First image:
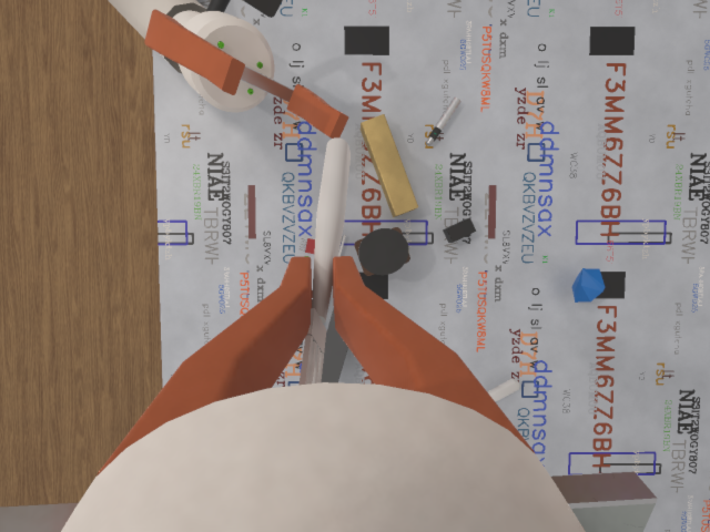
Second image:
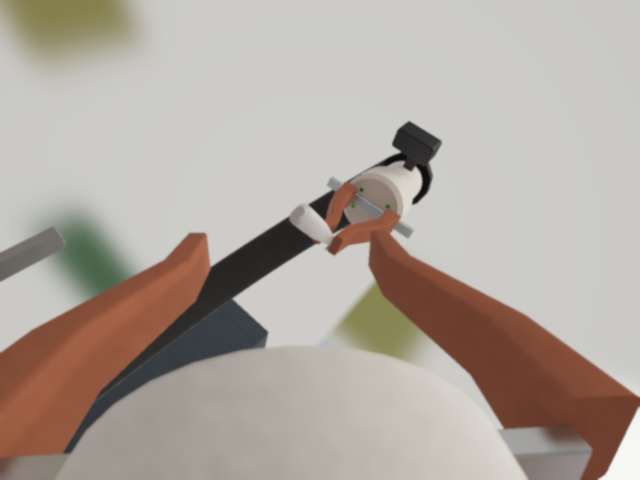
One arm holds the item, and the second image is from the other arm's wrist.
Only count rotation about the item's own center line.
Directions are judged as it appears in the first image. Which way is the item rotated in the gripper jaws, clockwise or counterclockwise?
Counterclockwise
